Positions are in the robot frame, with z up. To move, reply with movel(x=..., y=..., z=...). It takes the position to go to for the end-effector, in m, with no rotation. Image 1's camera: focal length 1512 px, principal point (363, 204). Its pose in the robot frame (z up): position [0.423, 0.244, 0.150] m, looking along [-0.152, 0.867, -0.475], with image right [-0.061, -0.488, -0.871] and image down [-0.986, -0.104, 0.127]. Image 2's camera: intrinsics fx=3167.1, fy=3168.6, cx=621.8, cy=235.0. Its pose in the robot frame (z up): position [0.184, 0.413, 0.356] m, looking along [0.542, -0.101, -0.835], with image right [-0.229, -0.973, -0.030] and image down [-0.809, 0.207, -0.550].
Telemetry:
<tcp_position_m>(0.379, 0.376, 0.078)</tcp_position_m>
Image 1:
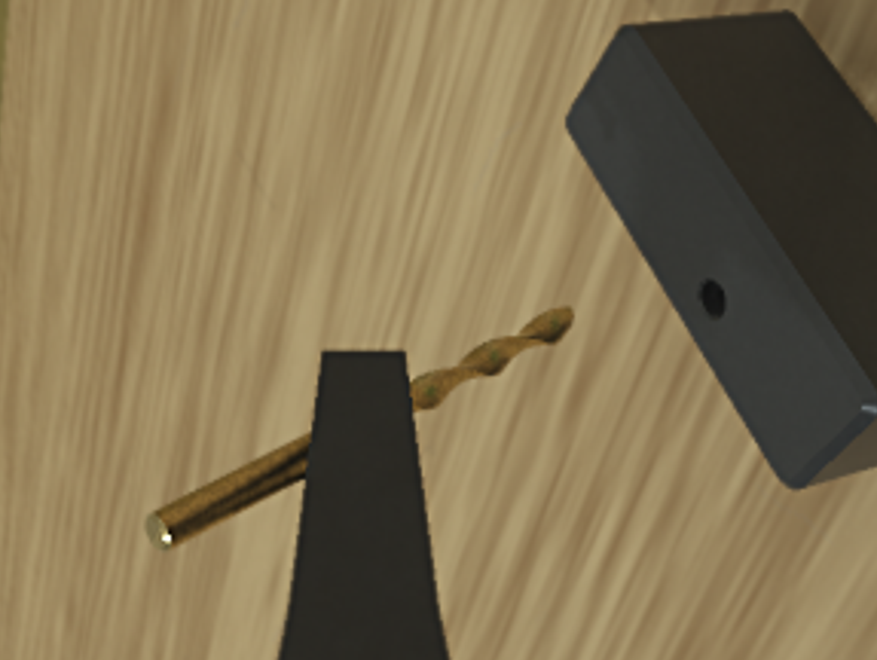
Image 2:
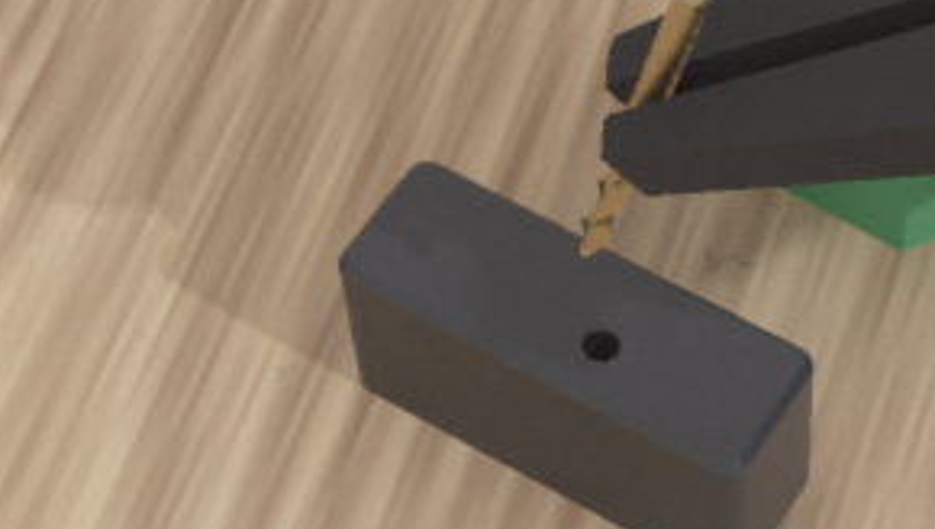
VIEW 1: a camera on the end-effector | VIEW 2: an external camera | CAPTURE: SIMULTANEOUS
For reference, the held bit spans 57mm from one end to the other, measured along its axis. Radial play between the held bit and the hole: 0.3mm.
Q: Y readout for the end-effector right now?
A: 0.376 m
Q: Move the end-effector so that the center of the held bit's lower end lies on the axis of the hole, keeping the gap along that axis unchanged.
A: movel(x=0.378, y=0.375, z=0.078)
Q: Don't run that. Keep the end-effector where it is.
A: movel(x=0.379, y=0.376, z=0.078)
